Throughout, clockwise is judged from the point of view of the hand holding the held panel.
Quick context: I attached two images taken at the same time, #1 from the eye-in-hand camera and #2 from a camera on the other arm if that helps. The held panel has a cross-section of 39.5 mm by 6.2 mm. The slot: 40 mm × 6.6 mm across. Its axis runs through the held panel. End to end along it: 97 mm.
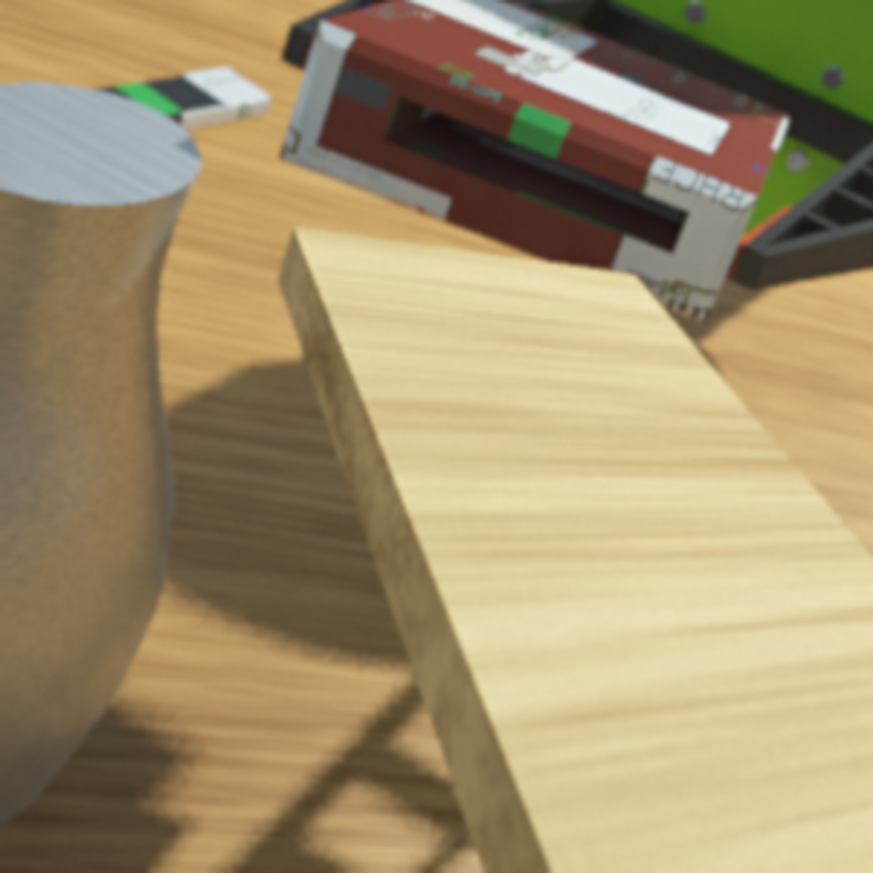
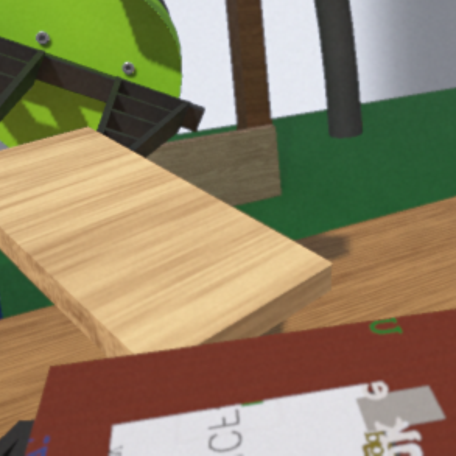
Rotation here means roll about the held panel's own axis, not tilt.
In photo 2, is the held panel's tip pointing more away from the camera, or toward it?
toward

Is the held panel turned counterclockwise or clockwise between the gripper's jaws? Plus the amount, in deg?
clockwise, 28°

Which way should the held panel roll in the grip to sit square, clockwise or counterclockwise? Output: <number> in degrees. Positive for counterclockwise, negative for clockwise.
28
